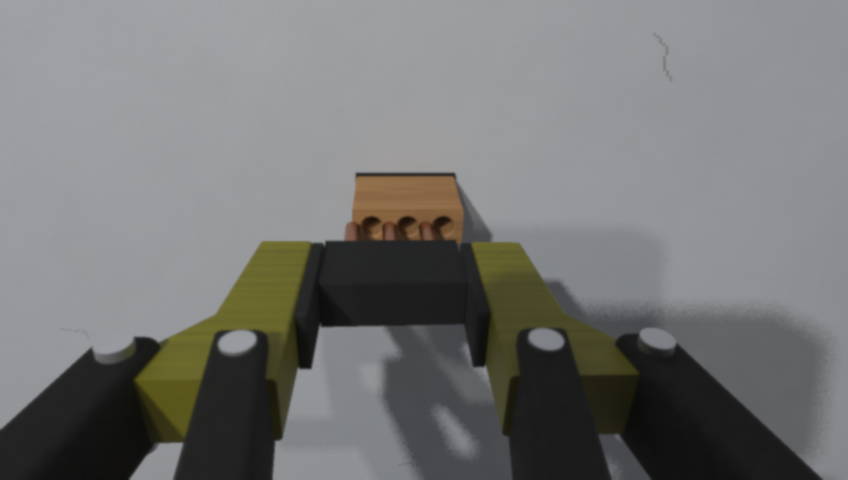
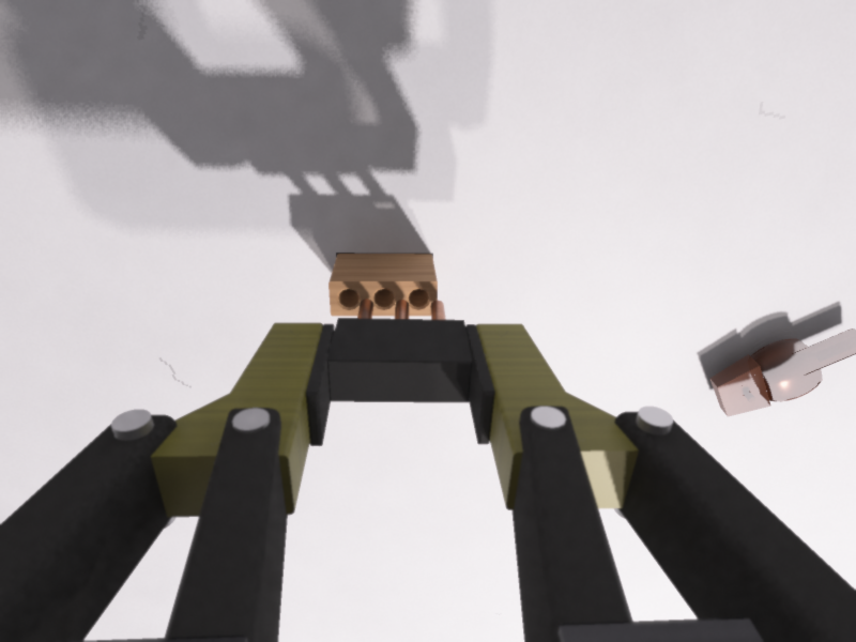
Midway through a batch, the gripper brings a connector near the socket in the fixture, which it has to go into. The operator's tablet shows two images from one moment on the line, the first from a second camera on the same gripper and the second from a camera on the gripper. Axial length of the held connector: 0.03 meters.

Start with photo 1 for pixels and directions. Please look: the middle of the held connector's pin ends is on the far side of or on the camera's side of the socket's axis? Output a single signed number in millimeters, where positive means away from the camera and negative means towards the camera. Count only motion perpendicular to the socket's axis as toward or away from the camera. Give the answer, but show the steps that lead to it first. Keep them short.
Photo 1: tip at (389, 227), socket at (408, 226)
Photo 2: tip at (402, 305), socket at (383, 299)
Let g be the gap along the axis, d the offset away from photo 1's camera, and s the offset to the right in photo 1
s ≈ -4.2 mm
In photo 1 it looks -0.1 mm out along the axis: 0.46 g + 0.89 d + 0.03 s = -0.1
In photo 2 it looks 1.3 mm out along the axis: 0.4 g - 0.91 d + 0.09 s = 1.3
Solving: g = 2.0 mm, d = -1.0 mm
=> -1.0
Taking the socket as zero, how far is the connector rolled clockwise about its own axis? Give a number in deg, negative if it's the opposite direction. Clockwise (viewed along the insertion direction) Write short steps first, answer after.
Across its tip, its midline runs from (345, 227) to (431, 227)
Matched to the socket, that would run from (345, 228) to (431, 227)
So it's rolled about 1° clockwise
=> 1
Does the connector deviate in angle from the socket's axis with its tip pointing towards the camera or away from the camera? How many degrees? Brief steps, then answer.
Tip at (389, 227)
30 mm back along its center line: (393, 303)
If it were straight, that would be at (389, 308)
The difference has a component of 4.6 px towards the camera
At about 4.78 px/mm, that's 4.6 / 4.78 = 1.0 mm
Its tail end leans asin(1.0 / 30) = 2° that way, so its tip points away from the camera
=> 2° away
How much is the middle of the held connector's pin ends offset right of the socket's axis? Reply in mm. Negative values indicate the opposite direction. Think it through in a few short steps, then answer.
Tip at (389, 227), socket at (408, 226)
Gap along the axis ≈ 1.9 mm
Pushed straight in, it lands at (389, 223)
Its miss has a component of 18.7 px left
Scale that way ≈ 4.48 px/mm
Offset = 18.7 / 4.48 = 4.2 mm
=> -4.2
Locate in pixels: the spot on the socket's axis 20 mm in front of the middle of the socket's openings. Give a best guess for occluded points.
(411, 274)
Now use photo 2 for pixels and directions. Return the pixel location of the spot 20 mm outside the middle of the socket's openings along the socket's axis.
(381, 340)
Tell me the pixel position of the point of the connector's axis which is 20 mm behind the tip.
(400, 351)
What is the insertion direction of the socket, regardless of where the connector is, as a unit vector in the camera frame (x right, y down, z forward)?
[-0.06, -0.44, 0.89]
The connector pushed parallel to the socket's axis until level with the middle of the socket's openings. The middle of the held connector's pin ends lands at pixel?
(402, 302)
